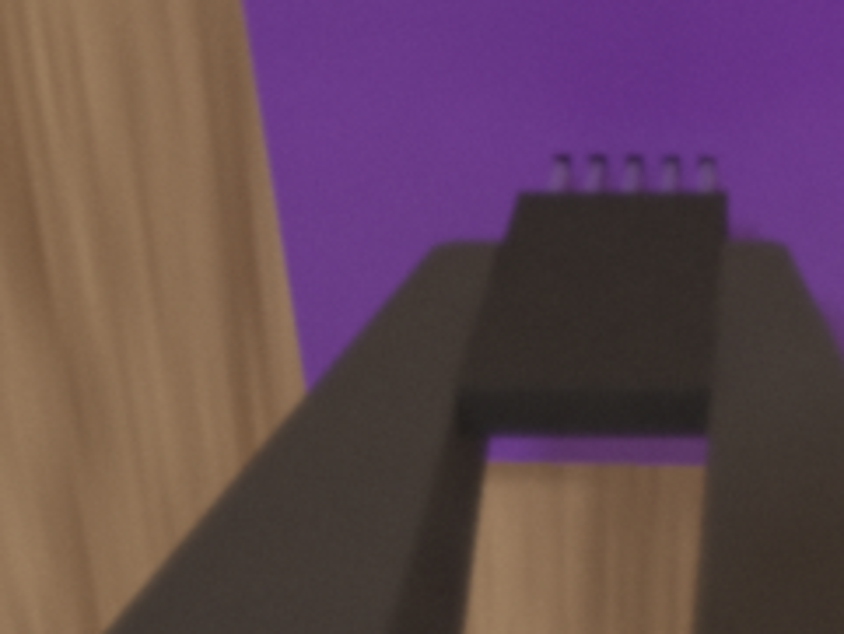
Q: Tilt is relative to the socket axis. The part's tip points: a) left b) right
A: a
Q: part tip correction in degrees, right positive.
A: 2
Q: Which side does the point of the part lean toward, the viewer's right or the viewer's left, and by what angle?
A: The viewer's left, 2°
